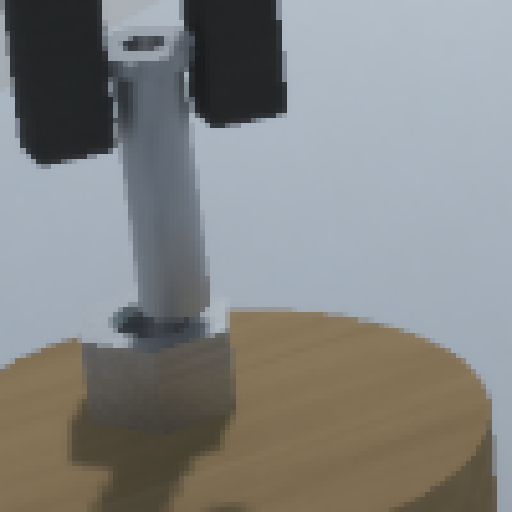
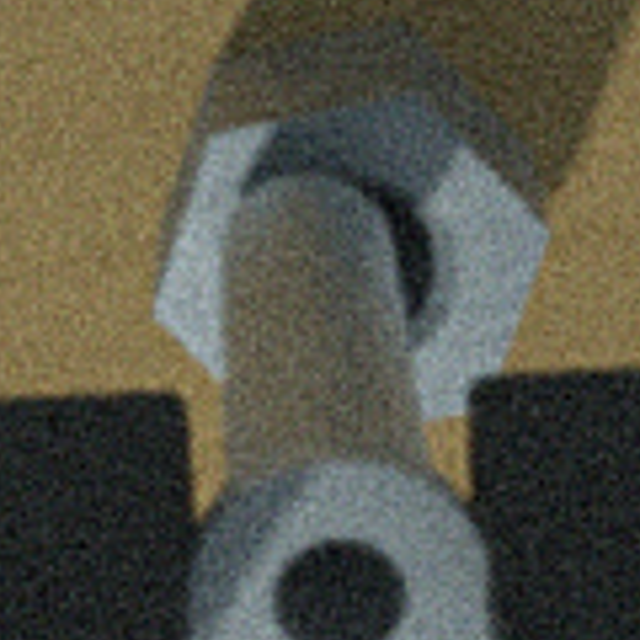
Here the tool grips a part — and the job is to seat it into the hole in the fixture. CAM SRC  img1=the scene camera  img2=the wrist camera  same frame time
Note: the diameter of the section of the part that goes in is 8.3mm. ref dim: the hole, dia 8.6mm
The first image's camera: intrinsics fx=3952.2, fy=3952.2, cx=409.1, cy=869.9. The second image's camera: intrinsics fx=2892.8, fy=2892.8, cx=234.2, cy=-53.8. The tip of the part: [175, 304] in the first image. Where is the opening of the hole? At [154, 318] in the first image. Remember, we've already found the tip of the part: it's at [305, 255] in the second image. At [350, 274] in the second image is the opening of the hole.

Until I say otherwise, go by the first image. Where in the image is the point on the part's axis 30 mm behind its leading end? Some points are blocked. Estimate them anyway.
[146, 61]
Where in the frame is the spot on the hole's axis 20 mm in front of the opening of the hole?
[136, 156]
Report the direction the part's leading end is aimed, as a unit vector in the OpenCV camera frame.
[0.08, 0.83, 0.55]
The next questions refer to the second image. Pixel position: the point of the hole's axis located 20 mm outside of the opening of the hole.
[366, 476]
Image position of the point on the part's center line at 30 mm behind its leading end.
[337, 571]
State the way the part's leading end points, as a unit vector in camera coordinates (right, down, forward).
[-0.02, -0.30, 0.96]
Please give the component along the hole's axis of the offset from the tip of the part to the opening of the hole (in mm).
2.0 mm
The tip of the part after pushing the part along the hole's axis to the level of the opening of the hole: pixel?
[304, 237]
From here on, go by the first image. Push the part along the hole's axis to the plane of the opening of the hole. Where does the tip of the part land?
[177, 320]
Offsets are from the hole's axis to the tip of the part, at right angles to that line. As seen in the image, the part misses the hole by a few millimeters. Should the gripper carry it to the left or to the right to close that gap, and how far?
To the left, 2.7 mm
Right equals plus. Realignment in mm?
-2.7 mm
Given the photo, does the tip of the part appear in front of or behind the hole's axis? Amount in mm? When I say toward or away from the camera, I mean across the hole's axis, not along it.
In front, 1.3 mm
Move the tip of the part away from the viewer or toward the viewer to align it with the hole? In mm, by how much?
Away, 1.3 mm
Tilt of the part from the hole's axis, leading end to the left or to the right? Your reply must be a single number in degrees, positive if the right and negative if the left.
1
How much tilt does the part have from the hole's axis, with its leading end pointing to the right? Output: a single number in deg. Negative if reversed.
1
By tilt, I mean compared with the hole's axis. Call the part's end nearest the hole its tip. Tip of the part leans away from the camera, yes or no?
Yes
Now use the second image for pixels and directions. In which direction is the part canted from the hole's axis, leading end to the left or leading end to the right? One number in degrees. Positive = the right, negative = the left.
-1
